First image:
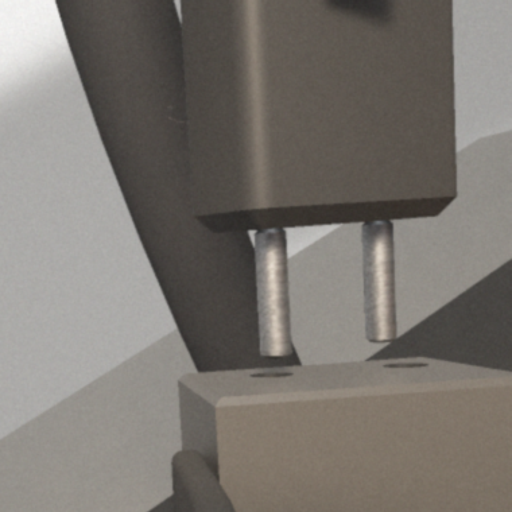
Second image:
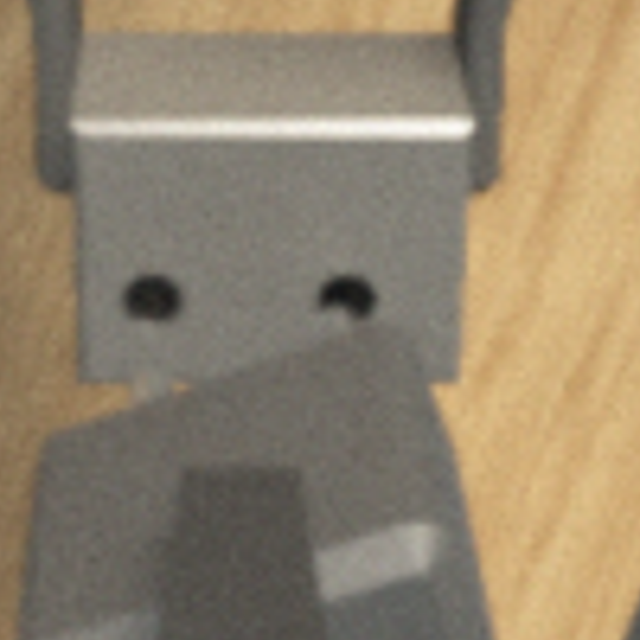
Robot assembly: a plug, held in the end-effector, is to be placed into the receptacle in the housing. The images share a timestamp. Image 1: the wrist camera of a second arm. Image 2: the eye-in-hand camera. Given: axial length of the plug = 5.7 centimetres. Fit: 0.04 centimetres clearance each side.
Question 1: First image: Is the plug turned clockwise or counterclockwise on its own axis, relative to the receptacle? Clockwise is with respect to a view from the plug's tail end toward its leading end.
Counterclockwise

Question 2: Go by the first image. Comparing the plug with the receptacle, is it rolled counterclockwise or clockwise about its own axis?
Counterclockwise

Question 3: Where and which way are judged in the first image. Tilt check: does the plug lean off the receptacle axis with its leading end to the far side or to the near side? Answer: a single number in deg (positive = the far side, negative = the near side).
4

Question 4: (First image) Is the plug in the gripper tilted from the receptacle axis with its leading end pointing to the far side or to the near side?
Far side

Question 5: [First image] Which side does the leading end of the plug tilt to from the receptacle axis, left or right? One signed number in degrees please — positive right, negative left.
-1

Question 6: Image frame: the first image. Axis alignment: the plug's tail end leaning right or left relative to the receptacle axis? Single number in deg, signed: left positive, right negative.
-1

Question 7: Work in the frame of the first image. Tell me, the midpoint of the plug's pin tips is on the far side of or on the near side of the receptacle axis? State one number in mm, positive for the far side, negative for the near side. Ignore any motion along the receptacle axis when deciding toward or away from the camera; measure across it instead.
4.5

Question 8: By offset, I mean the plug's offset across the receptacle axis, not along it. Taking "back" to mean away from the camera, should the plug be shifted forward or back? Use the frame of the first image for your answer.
forward
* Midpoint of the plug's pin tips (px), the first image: (330, 348)
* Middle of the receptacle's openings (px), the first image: (338, 370)
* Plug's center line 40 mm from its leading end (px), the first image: (318, 66)
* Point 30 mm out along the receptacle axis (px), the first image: (326, 154)
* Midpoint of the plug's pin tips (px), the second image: (242, 356)
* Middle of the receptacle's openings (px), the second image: (249, 301)
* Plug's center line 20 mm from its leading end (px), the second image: (247, 457)
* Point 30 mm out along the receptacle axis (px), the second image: (253, 472)
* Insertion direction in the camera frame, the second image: [0.00, -0.37, 0.93]
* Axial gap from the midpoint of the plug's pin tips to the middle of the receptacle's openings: 2.6 mm
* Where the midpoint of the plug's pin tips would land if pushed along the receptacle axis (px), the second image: (242, 342)
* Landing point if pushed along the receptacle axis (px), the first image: (331, 366)
